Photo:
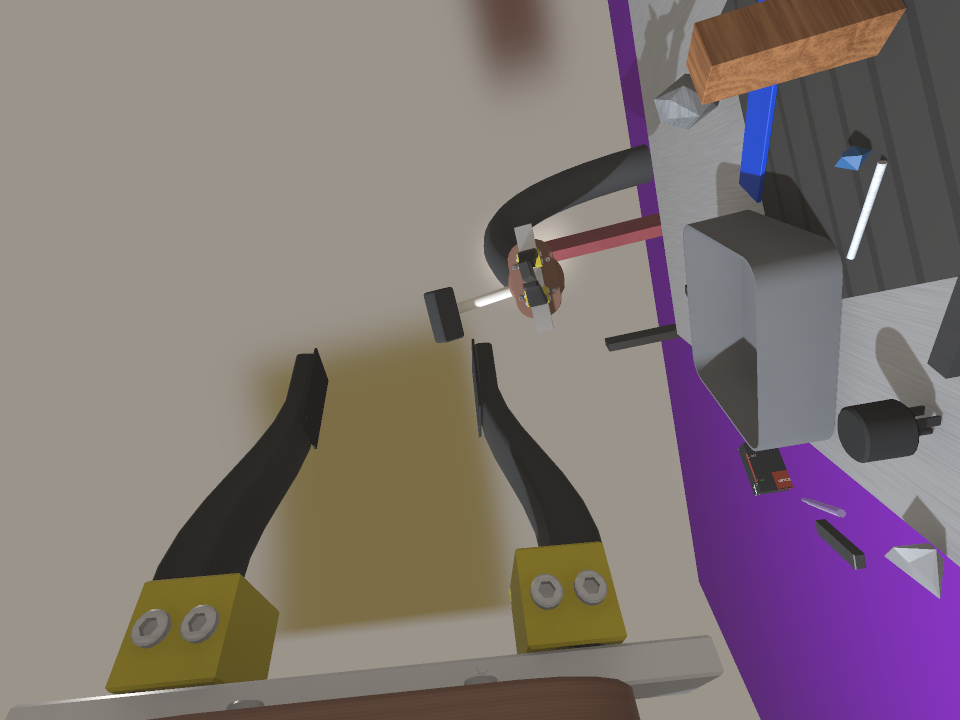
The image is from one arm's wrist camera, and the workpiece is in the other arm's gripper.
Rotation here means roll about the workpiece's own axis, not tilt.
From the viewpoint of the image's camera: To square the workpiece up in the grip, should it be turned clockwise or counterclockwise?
Clockwise
